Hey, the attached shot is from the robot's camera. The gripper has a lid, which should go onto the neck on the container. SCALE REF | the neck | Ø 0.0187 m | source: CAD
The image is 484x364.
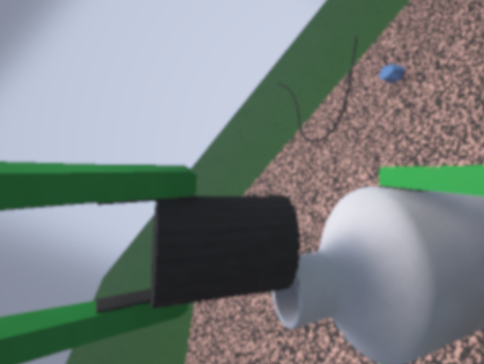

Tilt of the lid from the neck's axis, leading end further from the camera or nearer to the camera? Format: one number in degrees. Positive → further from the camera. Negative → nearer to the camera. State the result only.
-4
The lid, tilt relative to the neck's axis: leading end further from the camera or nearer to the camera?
Nearer
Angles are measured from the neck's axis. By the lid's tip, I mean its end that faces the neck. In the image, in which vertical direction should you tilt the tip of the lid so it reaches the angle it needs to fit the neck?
Up
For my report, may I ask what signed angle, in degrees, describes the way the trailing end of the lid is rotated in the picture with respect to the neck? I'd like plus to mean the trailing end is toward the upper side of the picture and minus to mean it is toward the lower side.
+4°
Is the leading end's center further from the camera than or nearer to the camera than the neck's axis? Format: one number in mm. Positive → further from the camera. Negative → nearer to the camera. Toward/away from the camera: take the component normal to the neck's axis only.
-8
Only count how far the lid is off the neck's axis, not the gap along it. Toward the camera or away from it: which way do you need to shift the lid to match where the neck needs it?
Away
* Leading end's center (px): (283, 241)
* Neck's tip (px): (284, 293)
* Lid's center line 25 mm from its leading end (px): (177, 249)
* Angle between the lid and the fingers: 7 degrees
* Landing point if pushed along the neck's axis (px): (290, 240)
